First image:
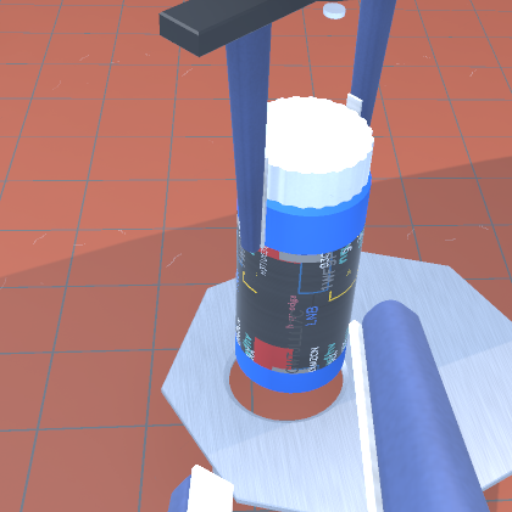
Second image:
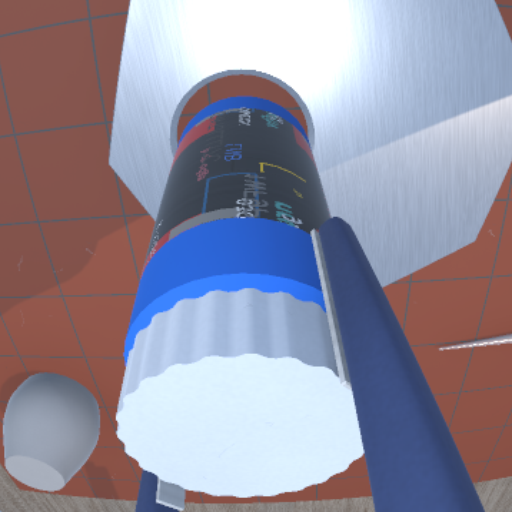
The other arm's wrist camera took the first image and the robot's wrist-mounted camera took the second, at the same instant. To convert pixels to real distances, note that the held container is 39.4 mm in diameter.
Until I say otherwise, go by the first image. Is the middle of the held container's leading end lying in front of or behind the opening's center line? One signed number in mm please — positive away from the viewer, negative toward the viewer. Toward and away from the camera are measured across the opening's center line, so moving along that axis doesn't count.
-1.1
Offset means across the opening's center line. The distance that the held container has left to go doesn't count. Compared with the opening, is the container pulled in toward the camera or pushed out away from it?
Pulled in
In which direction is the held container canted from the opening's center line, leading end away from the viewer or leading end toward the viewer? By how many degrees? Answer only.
2.8° away
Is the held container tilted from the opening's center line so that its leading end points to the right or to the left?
left
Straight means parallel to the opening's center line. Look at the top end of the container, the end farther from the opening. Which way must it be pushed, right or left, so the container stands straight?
Left
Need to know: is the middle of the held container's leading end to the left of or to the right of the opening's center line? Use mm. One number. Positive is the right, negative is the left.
1.2
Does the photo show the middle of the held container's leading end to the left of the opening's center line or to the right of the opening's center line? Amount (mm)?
1.2 mm right
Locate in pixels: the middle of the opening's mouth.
x=286, y=374
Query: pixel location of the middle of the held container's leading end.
x=290, y=353
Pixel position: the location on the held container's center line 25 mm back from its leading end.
x=294, y=305
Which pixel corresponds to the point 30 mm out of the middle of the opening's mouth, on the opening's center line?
x=287, y=316
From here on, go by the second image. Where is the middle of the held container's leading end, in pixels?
x=244, y=157
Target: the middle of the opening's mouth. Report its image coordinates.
x=241, y=139
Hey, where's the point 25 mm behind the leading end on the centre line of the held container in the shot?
x=243, y=197
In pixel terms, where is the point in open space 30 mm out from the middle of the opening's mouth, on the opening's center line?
x=236, y=177
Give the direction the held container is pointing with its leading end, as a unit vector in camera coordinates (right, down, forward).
[-0.05, -0.58, 0.81]
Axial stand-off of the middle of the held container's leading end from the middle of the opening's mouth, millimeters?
12.3 mm
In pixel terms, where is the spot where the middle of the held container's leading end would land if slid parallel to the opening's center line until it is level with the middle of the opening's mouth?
x=245, y=143
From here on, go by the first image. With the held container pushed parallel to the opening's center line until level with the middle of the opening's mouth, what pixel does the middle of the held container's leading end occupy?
x=289, y=376
